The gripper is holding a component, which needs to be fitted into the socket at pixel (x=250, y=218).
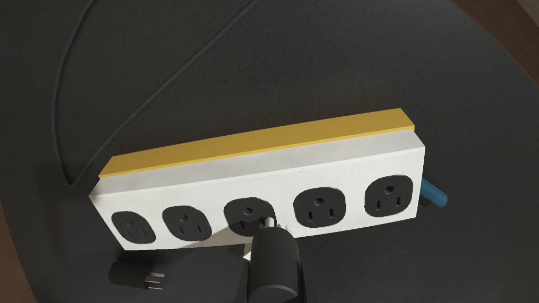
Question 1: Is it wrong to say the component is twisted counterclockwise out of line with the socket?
No
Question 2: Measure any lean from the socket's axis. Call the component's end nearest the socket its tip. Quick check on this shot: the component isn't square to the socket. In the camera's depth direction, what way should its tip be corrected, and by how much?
Toward the camera, 11°
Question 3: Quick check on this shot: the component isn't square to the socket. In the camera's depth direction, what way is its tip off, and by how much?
Away from the camera, 11°
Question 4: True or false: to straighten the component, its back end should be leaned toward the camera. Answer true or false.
false
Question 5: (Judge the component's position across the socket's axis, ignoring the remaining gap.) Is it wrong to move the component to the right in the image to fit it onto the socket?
Yes
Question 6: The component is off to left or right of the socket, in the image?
Right
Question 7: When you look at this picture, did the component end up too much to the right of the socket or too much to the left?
right
